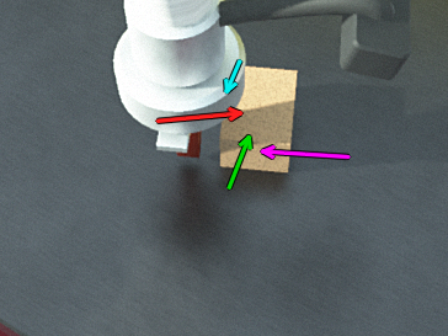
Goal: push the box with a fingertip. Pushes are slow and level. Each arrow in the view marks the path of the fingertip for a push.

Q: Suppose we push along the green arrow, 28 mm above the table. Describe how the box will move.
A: It slides along with almost no turn.
